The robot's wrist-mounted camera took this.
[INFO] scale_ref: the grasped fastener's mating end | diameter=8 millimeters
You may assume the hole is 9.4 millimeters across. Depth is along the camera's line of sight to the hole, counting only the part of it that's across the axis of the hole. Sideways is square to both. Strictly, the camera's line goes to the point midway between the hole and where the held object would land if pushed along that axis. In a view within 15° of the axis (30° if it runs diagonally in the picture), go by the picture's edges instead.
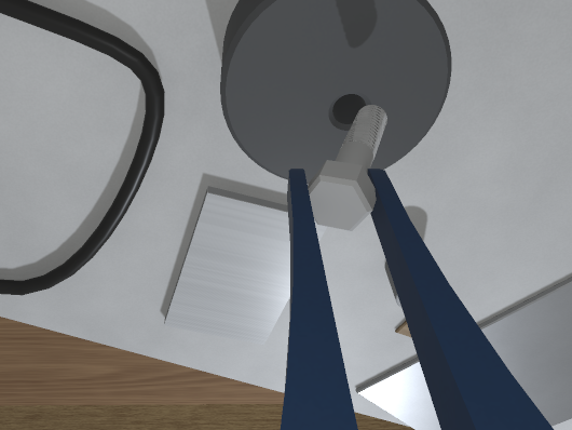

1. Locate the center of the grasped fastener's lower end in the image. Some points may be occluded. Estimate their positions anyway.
(372, 118)
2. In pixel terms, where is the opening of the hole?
(350, 111)
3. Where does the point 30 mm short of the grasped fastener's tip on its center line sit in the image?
(345, 181)
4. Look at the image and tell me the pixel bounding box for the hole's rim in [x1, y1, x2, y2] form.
[333, 96, 367, 126]
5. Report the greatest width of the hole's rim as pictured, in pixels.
35 px
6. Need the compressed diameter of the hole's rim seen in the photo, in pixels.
29 px
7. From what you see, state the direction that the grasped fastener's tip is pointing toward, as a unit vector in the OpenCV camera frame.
[0.38, -0.57, 0.73]
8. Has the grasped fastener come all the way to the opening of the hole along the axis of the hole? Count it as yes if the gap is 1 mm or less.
No
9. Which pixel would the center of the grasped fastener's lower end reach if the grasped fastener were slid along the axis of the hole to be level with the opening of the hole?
(362, 98)
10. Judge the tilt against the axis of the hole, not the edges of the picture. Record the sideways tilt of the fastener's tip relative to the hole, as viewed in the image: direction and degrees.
Right, 20°
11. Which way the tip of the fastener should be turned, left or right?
It should be turned to the left.
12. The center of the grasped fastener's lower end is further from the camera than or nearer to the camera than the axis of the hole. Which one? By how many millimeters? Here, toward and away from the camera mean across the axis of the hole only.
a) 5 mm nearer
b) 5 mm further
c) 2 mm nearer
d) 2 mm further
c
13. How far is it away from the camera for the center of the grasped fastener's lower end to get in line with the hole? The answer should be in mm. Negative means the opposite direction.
2
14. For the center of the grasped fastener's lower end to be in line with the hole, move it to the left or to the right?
Left
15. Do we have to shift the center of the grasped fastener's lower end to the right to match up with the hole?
No
